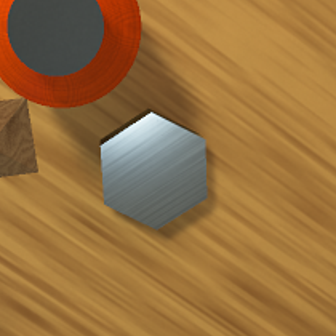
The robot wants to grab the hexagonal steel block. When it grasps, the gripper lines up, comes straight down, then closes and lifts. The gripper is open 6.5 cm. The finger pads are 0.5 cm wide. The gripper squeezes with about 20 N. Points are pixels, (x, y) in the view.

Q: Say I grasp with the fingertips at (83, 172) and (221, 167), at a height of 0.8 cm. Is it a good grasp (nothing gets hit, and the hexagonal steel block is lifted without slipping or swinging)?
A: Yes
